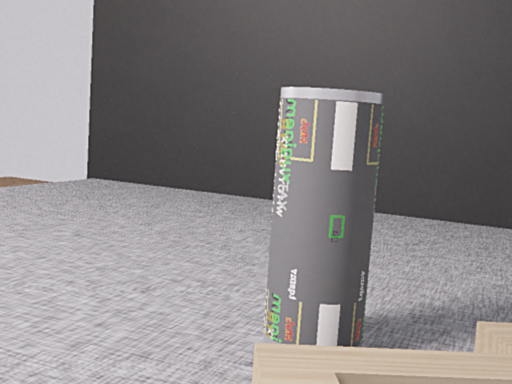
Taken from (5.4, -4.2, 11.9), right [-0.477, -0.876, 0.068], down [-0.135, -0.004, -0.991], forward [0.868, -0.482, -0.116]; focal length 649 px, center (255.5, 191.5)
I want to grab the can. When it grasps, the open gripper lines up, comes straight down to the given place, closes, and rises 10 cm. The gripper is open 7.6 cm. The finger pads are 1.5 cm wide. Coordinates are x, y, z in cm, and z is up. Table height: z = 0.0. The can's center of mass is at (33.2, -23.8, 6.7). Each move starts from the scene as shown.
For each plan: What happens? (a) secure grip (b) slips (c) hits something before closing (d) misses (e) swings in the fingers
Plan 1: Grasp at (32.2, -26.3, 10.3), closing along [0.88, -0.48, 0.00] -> b
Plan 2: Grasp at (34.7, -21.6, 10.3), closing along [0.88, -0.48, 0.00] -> b
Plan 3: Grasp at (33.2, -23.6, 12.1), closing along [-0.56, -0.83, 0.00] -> a
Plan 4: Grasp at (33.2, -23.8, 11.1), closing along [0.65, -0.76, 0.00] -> a
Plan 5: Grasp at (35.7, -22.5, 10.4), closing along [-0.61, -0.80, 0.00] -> c
